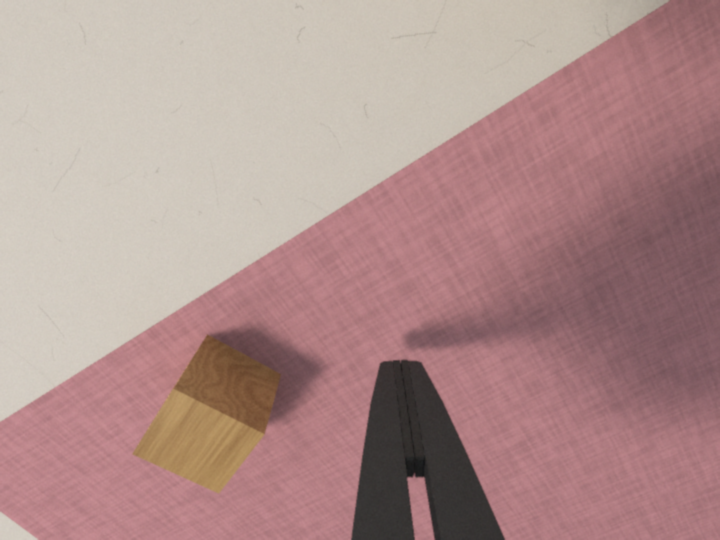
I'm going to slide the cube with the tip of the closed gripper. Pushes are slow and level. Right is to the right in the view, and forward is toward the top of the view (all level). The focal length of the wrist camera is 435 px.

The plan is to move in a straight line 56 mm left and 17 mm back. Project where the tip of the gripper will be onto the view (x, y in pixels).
[207, 414]

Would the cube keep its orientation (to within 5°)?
No.

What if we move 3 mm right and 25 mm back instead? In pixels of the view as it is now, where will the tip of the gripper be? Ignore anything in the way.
[408, 435]

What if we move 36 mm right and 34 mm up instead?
[587, 465]

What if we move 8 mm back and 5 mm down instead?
[397, 381]

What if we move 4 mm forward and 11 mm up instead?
[404, 380]

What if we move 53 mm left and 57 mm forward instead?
[180, 162]
